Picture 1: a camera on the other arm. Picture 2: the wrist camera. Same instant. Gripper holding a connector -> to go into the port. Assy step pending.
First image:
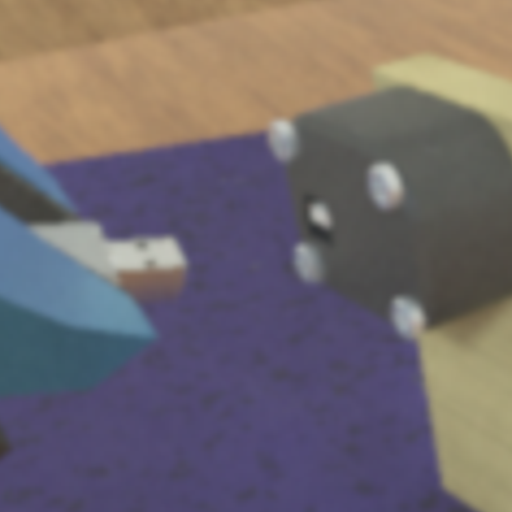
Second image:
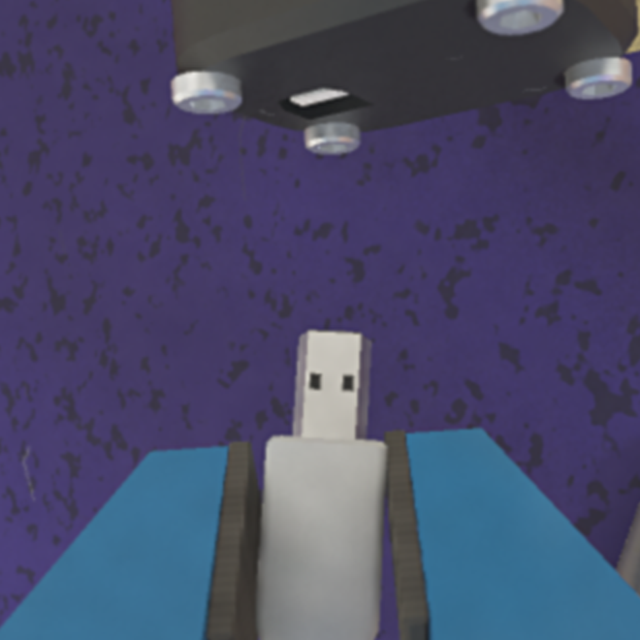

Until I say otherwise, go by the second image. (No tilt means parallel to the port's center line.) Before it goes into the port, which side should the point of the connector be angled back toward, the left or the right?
It should be angled back toward the left.

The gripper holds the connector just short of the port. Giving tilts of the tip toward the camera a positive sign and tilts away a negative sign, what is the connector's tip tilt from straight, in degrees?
-12°

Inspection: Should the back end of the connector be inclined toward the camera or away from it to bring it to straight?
The back end should be inclined 12° away from the camera.
